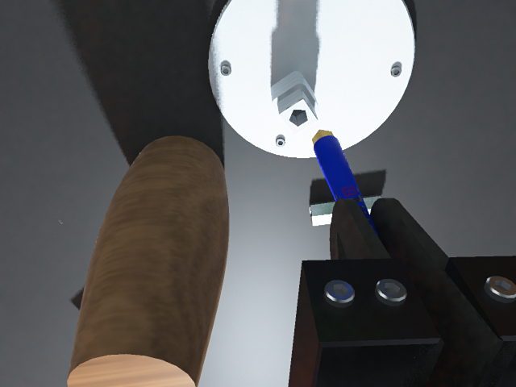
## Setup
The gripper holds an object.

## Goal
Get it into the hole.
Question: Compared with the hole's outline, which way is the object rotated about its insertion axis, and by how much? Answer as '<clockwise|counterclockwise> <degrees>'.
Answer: clockwise 12

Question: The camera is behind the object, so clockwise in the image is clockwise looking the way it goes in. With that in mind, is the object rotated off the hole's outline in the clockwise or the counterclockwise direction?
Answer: It's rotated off in the clockwise direction.

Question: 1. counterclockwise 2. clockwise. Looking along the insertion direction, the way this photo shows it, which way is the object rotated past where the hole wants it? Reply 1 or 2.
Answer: 2

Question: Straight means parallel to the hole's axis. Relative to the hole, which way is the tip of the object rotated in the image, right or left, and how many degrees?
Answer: Left, 3 degrees

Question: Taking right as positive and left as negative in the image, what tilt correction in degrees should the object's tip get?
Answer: 3°

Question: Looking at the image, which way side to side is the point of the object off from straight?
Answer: Left

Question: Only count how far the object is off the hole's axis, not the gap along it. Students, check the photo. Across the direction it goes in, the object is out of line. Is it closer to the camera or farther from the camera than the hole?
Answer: Closer

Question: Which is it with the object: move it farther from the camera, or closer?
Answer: Move it farther from the camera, 2.1 mm.

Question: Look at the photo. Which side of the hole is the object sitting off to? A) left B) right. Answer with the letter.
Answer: B
